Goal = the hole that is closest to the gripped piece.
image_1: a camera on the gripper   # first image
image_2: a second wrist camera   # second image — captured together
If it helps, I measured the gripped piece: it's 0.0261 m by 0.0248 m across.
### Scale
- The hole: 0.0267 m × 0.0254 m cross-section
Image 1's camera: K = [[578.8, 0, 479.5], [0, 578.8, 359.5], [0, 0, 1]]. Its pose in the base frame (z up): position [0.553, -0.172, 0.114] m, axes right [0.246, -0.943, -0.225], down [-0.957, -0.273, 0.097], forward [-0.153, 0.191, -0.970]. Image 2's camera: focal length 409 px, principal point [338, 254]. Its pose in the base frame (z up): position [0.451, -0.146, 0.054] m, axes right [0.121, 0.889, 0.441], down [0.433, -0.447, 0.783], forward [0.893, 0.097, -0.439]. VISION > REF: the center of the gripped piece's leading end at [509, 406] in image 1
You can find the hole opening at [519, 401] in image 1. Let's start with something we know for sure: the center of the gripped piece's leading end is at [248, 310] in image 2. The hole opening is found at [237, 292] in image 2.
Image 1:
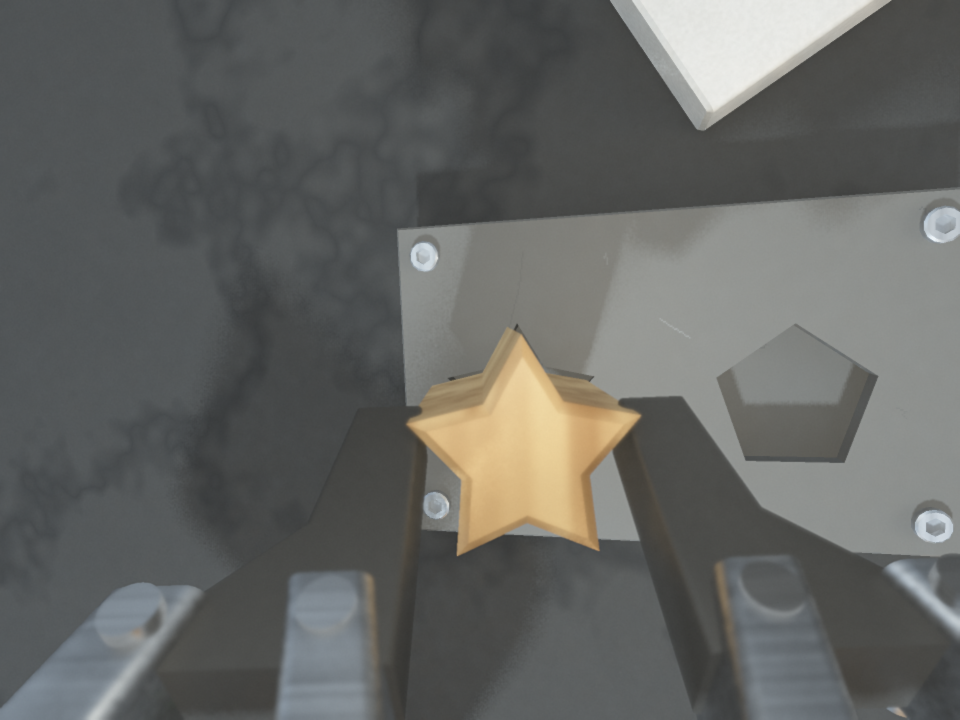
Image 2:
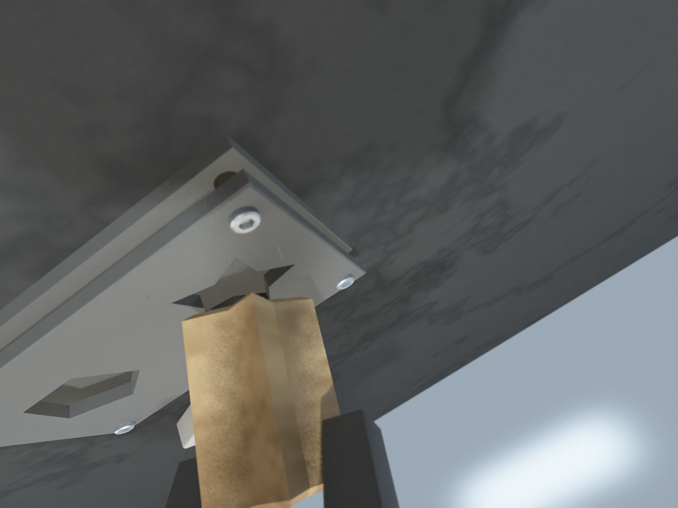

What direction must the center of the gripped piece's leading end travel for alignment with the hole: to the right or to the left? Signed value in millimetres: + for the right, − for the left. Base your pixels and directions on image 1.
0.9

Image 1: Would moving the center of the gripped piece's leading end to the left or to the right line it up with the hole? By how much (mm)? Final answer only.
0.9 mm right

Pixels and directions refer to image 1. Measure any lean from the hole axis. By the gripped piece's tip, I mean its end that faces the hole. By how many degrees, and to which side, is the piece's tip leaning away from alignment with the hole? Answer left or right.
13 degrees, left

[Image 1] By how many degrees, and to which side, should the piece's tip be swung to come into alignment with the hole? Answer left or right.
13 degrees, right

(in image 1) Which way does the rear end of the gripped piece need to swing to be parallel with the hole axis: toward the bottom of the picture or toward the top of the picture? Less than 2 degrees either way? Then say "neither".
neither

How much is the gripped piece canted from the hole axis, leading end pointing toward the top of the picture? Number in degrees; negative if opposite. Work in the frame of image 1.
-1

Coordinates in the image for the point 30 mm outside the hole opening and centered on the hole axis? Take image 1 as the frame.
[483, 439]

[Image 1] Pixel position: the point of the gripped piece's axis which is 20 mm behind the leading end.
[516, 430]

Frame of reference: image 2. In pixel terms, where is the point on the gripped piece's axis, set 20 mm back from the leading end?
[265, 407]

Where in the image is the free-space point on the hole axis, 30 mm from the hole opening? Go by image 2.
[290, 425]

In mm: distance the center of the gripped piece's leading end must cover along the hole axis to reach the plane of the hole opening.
5.3 mm

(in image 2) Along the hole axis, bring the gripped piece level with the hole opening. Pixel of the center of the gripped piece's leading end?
[240, 290]

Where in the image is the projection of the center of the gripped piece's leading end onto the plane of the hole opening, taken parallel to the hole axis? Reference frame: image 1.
[514, 401]
